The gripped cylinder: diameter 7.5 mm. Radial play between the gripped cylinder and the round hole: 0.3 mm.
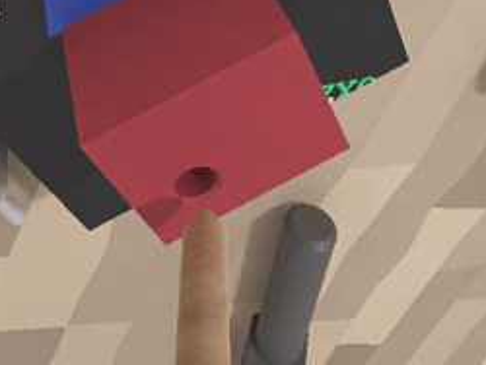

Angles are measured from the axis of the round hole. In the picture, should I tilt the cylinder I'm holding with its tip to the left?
Yes
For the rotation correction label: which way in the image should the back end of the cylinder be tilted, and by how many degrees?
Right, 14°
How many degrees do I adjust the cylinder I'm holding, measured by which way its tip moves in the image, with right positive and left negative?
-14°
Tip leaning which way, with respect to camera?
Away from the camera.
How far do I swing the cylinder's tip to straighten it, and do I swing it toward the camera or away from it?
17°, toward the camera
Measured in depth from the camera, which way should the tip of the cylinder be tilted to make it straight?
Toward the camera
